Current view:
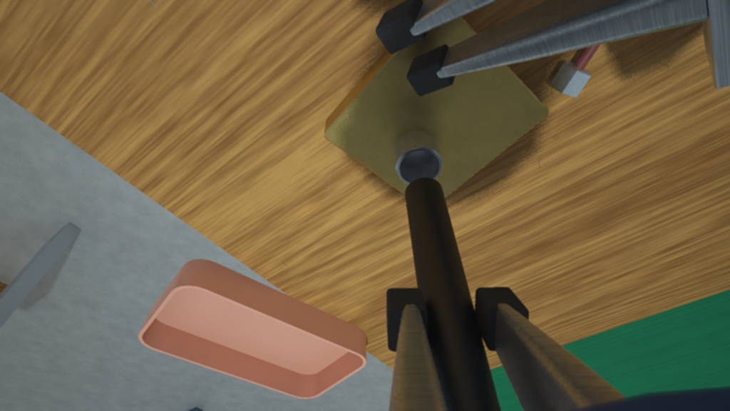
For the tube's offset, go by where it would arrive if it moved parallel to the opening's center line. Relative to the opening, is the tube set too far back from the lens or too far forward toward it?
Too far back from the lens, 1 mm.
